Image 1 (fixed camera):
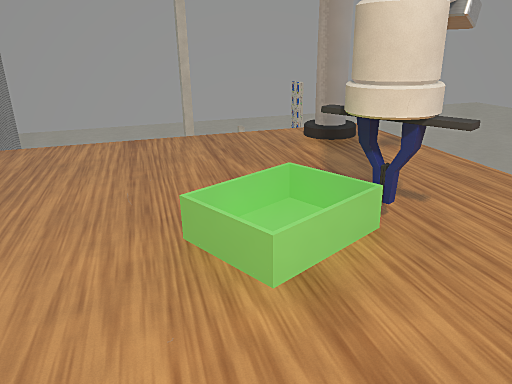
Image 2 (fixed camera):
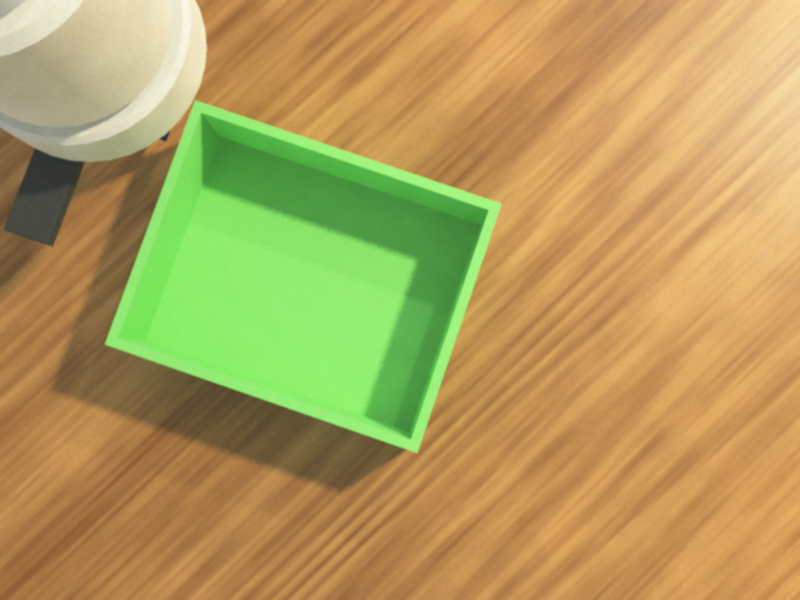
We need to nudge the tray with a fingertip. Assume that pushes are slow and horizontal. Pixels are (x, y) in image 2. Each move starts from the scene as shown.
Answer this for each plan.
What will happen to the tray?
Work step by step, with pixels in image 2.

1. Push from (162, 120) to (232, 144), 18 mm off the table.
Center of mass: (311, 280)
Looking along the push, its line passes 44 mm left of the center of mass.
Pushing on the left turns it clockwise.
Answer: It slides, and turns clockwise by about 5° (seen from above).

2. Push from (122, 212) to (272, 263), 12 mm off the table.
Center of mass: (311, 280)
Looking along the push, its line passes 1 mm left of the center of mass.
That leaves almost no lever to turn it.
Answer: It slides along with almost no turn.

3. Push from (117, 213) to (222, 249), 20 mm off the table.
Center of mass: (311, 280)
The line of the push goes through the center of mass.
That leaves almost no lever to turn it.
Answer: It slides along with almost no turn.

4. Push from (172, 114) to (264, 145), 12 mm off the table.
Center of mass: (311, 280)
Looking along the push, its line passes 49 mm left of the center of mass.
Pushing on the left turns it clockwise.
Answer: It slides, and turns clockwise by about 10° (seen from above).

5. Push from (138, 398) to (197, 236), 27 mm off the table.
Center of mass: (311, 280)
Looking along the push, its line passes 49 mm left of the center of mass.
Pushing on the left turns it clockwise.
Answer: It slides, and turns clockwise by about 30° (seen from above).

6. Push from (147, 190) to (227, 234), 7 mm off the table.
Center of mass: (311, 280)
The line of the push goes through the center of mass.
That leaves almost no lever to turn it.
Answer: It slides along with almost no turn.
